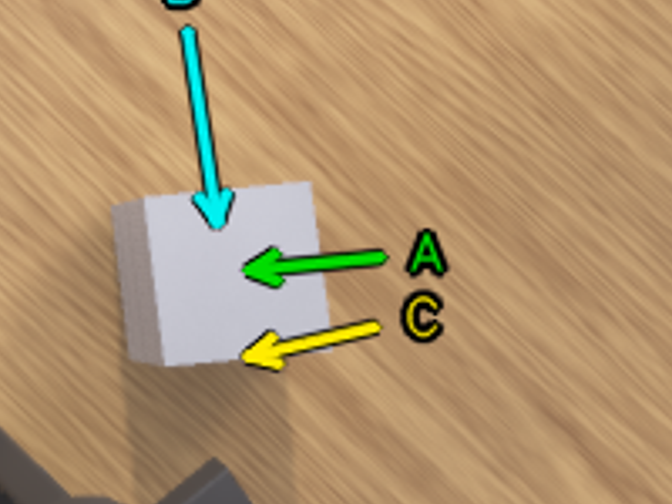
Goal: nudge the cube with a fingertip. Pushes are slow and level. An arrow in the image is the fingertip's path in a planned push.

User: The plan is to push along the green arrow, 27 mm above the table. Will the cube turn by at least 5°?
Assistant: No

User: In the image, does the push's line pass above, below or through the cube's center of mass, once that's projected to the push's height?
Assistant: Through it

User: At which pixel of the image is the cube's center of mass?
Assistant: (216, 274)

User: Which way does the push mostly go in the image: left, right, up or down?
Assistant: left

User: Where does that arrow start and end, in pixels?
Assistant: From (380, 257) to (249, 270)
